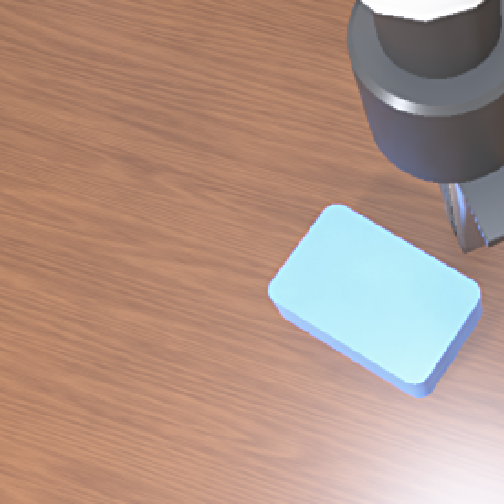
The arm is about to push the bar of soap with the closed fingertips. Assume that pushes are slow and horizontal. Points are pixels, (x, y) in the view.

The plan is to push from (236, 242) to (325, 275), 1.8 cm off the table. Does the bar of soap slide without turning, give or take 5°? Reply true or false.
true
